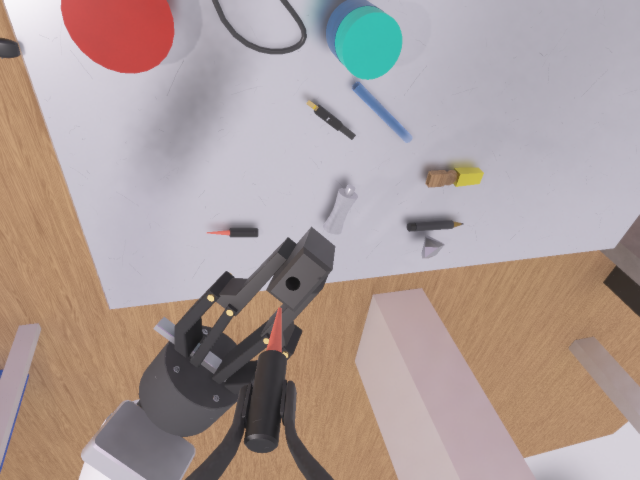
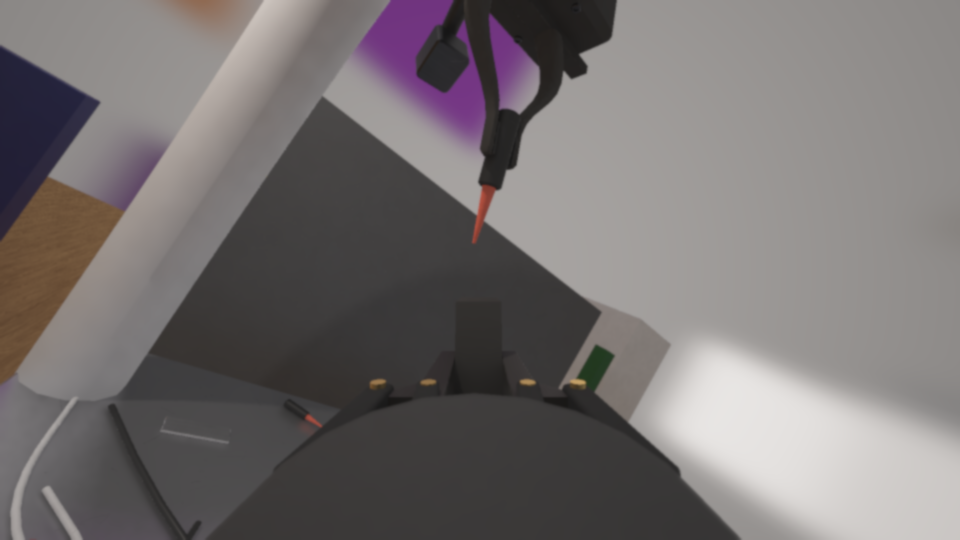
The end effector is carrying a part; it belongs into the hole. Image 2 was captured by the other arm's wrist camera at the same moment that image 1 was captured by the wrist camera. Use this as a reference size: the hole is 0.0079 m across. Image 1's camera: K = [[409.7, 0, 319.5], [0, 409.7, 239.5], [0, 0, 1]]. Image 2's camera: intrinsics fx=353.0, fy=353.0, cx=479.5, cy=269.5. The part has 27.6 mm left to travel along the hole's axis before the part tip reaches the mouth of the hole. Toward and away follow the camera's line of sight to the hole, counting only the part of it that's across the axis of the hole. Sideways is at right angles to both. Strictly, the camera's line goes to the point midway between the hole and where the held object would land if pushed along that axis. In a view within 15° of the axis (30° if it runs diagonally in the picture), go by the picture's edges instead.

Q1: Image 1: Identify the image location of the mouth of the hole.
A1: (292, 283)
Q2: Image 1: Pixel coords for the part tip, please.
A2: (279, 308)
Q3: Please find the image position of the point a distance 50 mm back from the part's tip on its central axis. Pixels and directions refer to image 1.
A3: (266, 407)
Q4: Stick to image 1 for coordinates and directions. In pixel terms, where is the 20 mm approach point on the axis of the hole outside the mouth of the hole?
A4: (287, 298)
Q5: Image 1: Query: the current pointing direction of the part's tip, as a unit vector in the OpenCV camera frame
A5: [0.02, -0.59, 0.81]
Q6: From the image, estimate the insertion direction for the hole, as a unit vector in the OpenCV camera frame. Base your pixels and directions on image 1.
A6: [0.07, -0.26, 0.96]
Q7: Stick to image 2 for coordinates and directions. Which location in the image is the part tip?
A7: (473, 243)
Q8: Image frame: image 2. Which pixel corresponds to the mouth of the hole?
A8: (475, 301)
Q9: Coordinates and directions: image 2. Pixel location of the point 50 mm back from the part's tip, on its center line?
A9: (501, 142)
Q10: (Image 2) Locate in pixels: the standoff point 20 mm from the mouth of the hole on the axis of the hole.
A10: (475, 260)
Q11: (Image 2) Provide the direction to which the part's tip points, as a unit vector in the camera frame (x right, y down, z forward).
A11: [-0.26, 0.96, 0.03]
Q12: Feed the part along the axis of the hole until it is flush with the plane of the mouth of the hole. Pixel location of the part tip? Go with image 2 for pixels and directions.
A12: (473, 300)
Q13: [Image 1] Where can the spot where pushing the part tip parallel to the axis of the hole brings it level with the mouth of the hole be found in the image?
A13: (288, 286)
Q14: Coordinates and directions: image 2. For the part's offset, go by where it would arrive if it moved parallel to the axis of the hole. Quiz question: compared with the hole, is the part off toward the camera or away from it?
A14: Toward it
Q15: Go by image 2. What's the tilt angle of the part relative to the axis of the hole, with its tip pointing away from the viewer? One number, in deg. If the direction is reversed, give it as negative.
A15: +15
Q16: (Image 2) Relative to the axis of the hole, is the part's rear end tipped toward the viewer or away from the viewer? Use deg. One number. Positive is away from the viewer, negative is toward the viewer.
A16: -15
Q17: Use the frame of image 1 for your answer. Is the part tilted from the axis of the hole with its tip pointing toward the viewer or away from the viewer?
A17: toward
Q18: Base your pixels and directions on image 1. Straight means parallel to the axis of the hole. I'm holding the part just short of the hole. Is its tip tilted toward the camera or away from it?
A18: Toward the camera.
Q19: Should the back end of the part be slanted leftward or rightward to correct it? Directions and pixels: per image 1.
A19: It should be slanted leftward.
